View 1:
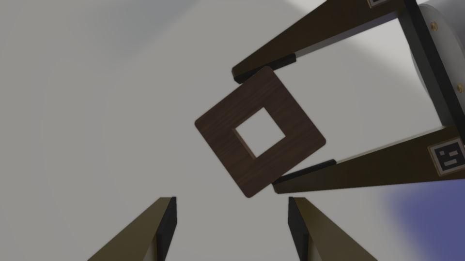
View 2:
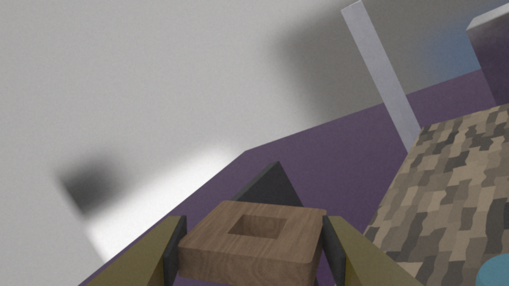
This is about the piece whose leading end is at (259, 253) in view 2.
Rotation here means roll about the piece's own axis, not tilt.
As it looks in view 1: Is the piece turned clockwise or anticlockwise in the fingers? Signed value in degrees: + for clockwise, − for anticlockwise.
-17

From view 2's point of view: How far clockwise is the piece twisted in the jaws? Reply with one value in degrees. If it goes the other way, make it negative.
+17
